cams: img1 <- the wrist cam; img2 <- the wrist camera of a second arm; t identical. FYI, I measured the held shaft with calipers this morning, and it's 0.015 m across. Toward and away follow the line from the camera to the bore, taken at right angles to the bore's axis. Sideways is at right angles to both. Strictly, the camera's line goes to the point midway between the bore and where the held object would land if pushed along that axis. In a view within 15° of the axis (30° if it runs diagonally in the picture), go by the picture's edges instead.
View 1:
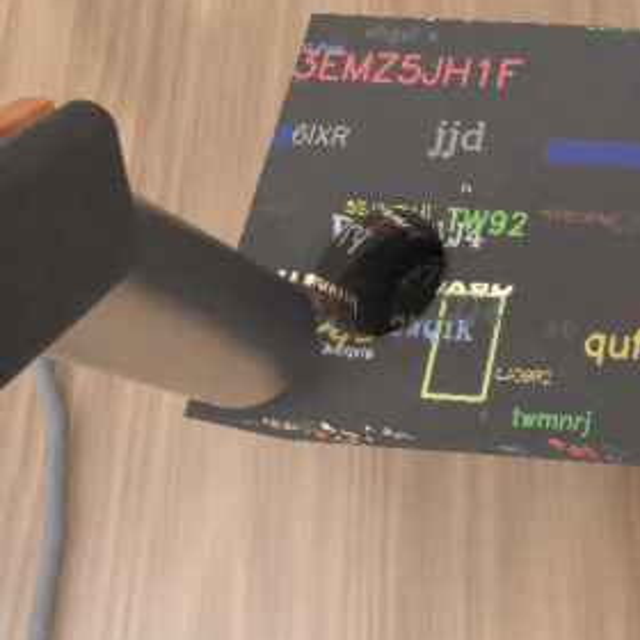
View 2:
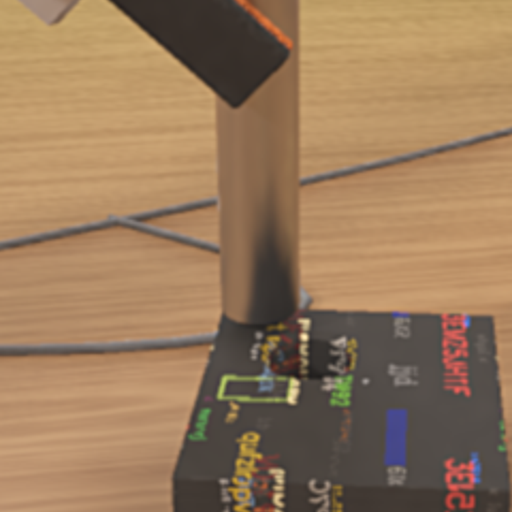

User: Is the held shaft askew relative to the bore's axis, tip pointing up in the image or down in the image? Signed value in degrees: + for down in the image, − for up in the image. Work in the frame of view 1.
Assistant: 1.2

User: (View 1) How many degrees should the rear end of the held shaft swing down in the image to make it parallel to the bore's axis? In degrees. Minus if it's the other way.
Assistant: 1.2

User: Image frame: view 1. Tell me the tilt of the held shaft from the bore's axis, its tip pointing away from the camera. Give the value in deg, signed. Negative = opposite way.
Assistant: 2.8

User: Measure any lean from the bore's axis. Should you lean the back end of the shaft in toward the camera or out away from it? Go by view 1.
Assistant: away

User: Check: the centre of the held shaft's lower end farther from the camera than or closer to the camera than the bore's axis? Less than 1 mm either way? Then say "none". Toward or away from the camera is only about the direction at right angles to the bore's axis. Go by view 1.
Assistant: Farther

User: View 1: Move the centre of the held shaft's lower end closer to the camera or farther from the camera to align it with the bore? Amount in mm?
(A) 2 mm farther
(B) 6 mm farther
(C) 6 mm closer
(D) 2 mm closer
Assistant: C
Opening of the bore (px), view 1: (376, 268)
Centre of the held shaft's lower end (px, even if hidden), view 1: (257, 342)
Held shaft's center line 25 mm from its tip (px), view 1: (136, 291)
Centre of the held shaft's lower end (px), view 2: (260, 312)
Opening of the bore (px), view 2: (309, 354)
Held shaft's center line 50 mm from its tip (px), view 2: (257, 64)
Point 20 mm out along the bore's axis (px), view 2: (309, 254)
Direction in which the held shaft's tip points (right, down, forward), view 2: [-0.02, 0.92, 0.40]
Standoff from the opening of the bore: 3 mm
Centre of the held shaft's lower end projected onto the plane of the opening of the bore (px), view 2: (261, 325)
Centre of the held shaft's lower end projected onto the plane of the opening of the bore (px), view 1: (270, 347)
